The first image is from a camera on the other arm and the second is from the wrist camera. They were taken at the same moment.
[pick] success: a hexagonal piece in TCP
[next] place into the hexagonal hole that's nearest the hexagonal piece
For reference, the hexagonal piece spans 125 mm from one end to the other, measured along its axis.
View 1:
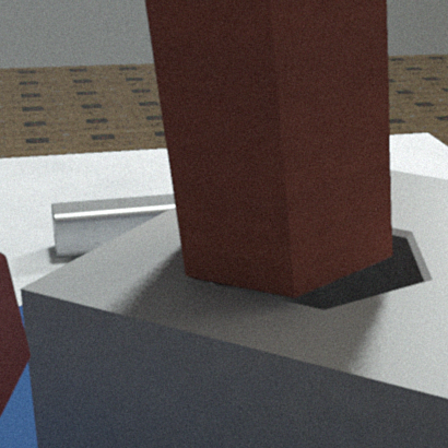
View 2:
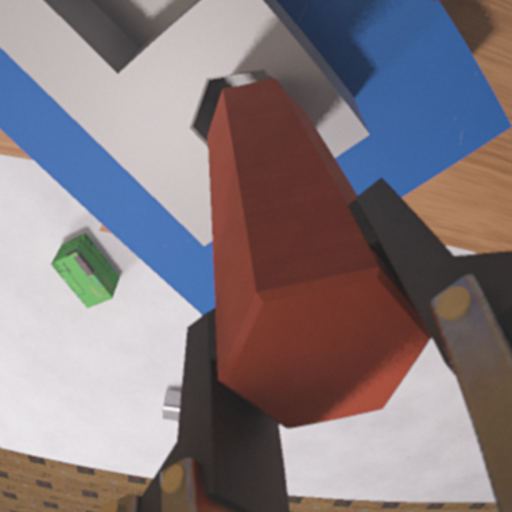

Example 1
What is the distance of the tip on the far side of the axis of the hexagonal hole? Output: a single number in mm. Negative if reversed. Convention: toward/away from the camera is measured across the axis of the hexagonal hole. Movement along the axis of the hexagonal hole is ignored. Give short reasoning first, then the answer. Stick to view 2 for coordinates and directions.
View 2: tip at [257, 124], hexagonal hole at [244, 119]
View 1: tip at [286, 243], hexagonal hole at [314, 254]
Let g be the gap along the axis, d the offset away from view 2's camera, and s the offset to the right in view 2
s ≈ 4.9 mm
In view 2 it looks 1.3 mm out along the axis: 0.37 g + 0.93 d - 0.03 s = 1.3
In view 1 it looks 1.9 mm out along the axis: 0.92 g + 0.36 d - 0.13 s = 1.9
Solving: g = 2.5 mm, d = 0.5 mm
Answer: 0.5
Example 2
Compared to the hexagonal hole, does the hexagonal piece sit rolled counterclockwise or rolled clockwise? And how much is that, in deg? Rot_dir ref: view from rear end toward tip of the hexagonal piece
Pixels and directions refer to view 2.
counterclockwise, 2 deg
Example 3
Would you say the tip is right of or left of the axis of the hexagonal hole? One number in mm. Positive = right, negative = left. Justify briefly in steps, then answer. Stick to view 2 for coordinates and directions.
Tip at [257, 124], hexagonal hole at [244, 119]
Gap along the axis ≈ 2.5 mm
Pushed straight in, it lands at [257, 122]
Its miss has a component of 13.2 px right
Scale that way ≈ 2.68 px/mm
Offset = 13.2 / 2.68 = 4.9 mm
Answer: 4.9
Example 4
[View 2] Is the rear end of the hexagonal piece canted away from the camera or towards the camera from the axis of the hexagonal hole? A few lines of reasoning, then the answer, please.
Tip at [257, 124]
50 mm back along its center line: [275, 179]
If it were straight, that would be at [253, 190]
The difference has a component of 12.8 px towards the camera
At about 3.07 px/mm, that's 12.8 / 3.07 = 4.2 mm
Its rear end leans asin(4.2 / 50) = 5° that way, so its tip points away from the camera
Answer: towards
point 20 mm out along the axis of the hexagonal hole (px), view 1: [317, 141]
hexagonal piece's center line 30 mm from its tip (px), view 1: [271, 70]
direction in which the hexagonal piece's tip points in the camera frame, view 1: [0.04, 0.86, 0.50]
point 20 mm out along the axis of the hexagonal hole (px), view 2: [242, 141]
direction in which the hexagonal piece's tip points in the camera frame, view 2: [-0.01, -0.52, 0.85]
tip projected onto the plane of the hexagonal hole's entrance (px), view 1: [286, 256]
